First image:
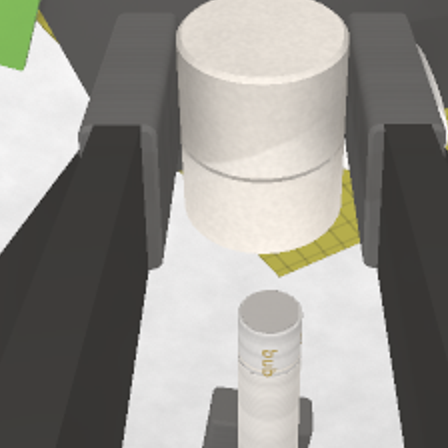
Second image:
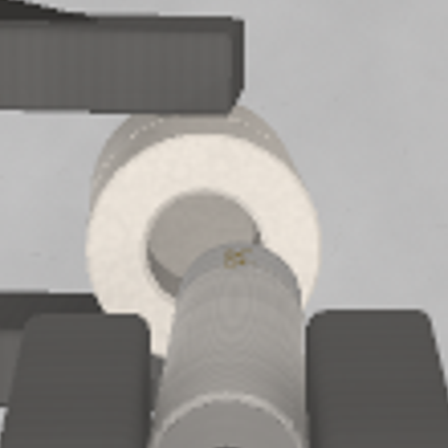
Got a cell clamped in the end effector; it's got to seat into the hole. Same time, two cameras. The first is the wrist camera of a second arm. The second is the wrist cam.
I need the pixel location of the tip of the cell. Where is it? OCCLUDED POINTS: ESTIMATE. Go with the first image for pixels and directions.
(270, 310)
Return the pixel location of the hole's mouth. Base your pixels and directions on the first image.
(263, 199)
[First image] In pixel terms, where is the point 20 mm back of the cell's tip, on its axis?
(268, 399)
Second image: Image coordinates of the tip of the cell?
(239, 301)
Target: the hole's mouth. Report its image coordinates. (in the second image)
(204, 251)
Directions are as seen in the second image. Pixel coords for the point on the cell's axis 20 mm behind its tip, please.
(234, 367)
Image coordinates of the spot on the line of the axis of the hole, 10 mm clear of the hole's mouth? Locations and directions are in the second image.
(209, 274)
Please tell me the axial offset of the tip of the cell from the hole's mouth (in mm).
25.1
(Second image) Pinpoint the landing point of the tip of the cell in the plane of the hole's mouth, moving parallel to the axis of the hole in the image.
(224, 240)
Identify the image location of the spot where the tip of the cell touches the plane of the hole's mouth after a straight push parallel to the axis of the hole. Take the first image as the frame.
(270, 190)
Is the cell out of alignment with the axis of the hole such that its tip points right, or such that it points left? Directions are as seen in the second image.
right
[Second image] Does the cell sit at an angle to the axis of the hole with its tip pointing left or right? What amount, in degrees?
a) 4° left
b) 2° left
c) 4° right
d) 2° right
c
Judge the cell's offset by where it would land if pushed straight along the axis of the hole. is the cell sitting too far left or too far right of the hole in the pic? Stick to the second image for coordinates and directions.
too far right
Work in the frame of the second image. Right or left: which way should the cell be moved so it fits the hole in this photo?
left
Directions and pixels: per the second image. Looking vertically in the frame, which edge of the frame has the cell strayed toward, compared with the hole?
The top edge
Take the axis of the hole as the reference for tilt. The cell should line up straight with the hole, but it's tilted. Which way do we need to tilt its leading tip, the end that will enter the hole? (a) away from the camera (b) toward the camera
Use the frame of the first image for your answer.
b
